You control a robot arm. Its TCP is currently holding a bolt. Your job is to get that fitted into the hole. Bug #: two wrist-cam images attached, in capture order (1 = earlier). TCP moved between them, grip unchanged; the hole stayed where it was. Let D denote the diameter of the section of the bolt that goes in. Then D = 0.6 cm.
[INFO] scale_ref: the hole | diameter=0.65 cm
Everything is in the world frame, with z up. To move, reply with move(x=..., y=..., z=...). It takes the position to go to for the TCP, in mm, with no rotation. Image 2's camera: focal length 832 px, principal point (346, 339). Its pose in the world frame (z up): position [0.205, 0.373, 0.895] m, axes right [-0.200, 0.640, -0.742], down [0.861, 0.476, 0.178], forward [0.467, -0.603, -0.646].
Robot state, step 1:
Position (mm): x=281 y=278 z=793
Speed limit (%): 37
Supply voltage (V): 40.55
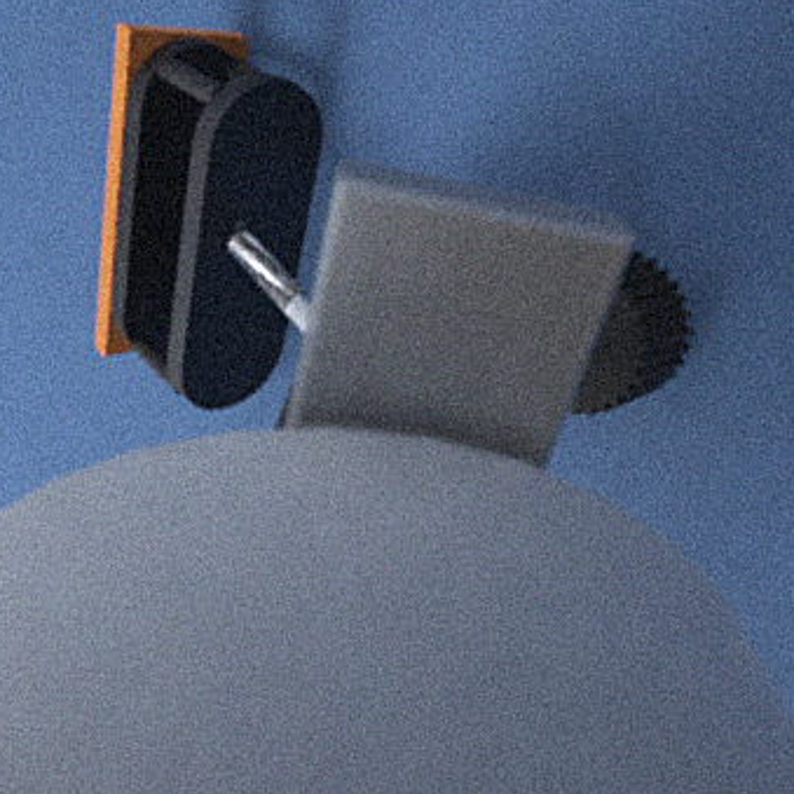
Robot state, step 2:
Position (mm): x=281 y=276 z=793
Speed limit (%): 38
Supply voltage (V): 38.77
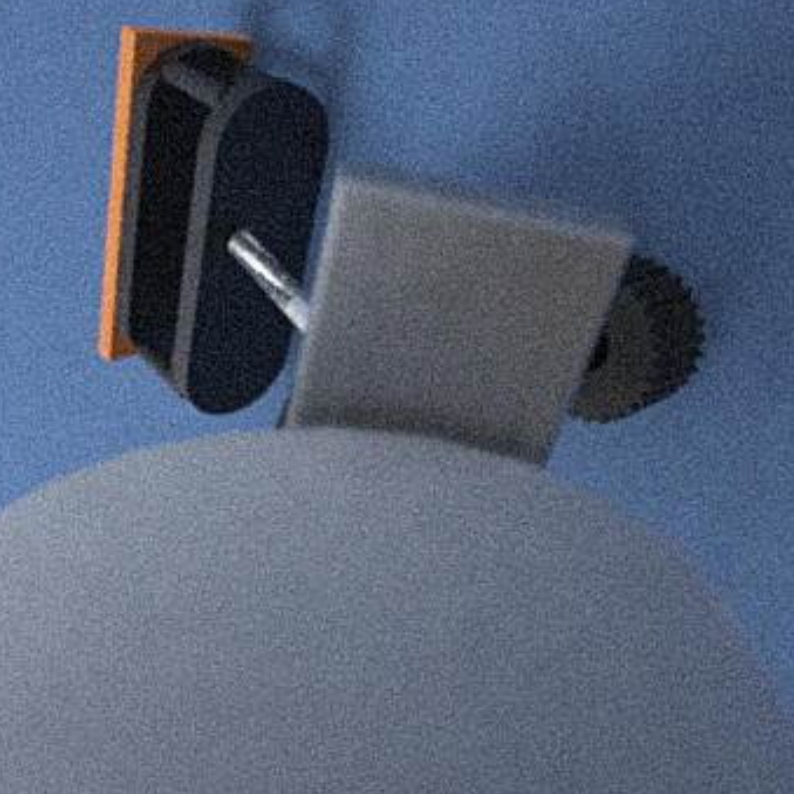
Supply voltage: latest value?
38.77 V

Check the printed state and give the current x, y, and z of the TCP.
x=281 y=276 z=793
